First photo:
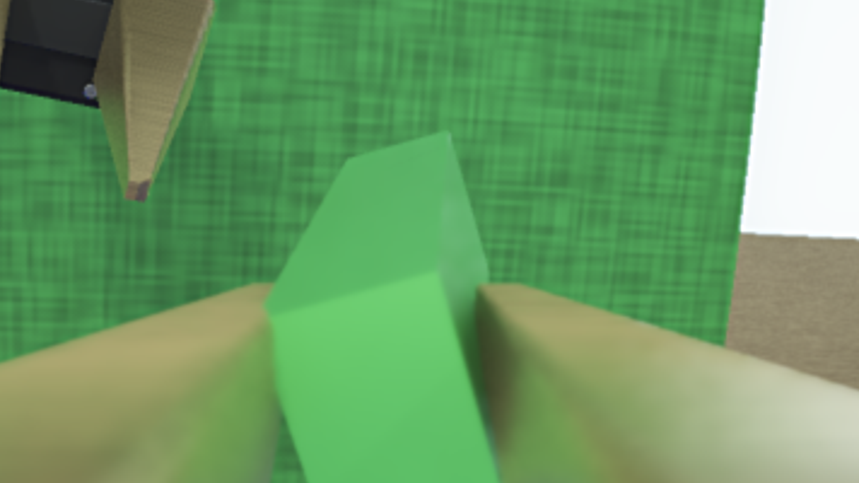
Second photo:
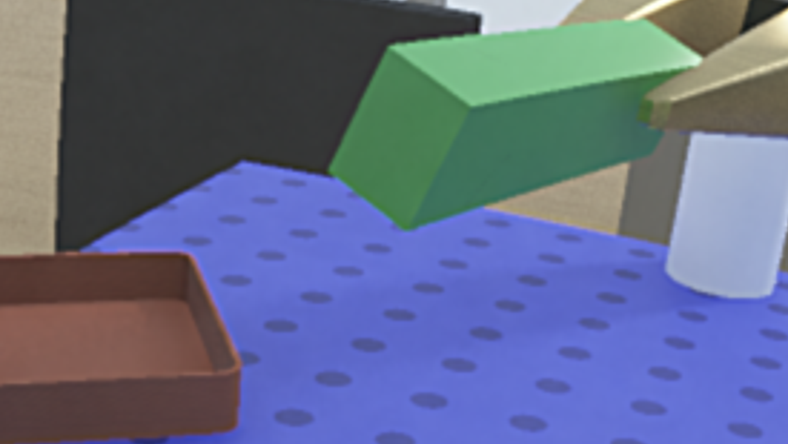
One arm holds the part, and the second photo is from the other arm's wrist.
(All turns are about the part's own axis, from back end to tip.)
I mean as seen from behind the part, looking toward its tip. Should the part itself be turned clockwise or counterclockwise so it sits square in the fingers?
Clockwise
